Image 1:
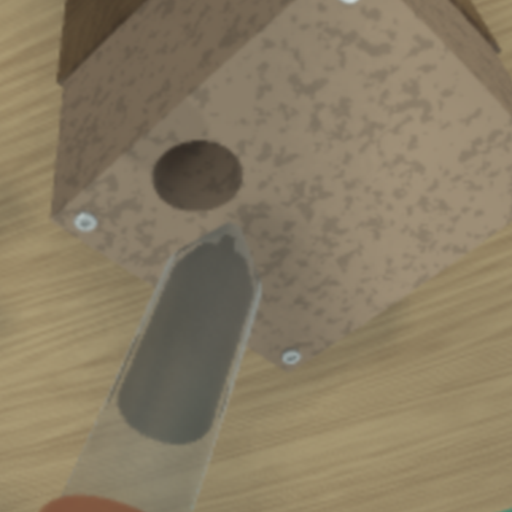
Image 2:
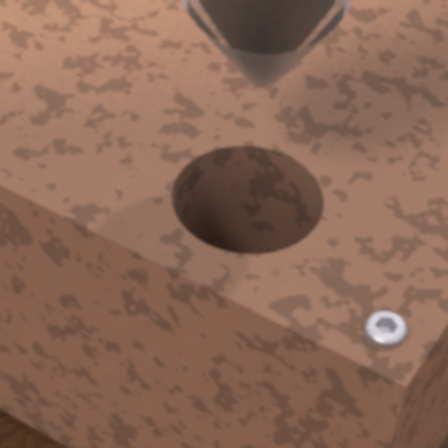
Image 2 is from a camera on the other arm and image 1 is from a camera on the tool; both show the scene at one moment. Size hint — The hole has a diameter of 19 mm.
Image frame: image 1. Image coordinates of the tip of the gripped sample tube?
(231, 232)

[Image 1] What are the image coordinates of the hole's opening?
(197, 177)

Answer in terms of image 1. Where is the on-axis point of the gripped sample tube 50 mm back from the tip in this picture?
(163, 413)

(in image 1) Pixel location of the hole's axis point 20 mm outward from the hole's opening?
(203, 242)

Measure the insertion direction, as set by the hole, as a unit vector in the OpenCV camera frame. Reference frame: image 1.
[0.05, -0.65, 0.75]

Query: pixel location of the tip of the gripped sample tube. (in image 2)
(262, 70)

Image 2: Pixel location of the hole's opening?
(248, 197)

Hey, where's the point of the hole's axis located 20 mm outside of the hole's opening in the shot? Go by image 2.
(258, 67)

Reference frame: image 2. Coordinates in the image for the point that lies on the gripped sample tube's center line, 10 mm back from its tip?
(264, 18)

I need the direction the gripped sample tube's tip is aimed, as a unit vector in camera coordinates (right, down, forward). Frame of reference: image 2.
[-0.02, 0.33, 0.95]

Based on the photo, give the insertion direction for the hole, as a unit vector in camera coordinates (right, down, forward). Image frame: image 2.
[-0.07, 0.60, 0.80]

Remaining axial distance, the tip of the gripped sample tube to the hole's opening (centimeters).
1.5 cm

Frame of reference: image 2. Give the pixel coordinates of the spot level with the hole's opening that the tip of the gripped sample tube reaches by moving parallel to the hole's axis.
(255, 163)

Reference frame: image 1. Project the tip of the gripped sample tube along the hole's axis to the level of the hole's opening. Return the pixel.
(225, 185)

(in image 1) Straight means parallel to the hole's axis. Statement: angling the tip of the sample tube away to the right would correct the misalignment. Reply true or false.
false

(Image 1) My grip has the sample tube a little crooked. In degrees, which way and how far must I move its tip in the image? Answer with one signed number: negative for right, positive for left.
16°

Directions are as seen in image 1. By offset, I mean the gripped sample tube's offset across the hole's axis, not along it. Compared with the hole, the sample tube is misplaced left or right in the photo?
Right

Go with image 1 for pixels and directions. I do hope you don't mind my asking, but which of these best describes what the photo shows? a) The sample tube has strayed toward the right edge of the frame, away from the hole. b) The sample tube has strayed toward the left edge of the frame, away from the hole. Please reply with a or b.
a

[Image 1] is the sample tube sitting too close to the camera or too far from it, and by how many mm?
too far from the camera, 3 mm

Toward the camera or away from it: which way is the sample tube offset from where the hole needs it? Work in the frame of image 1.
Away

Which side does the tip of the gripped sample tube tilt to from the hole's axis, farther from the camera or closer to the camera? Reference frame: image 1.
Farther

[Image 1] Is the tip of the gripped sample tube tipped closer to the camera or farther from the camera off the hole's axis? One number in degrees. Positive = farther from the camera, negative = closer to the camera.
+8
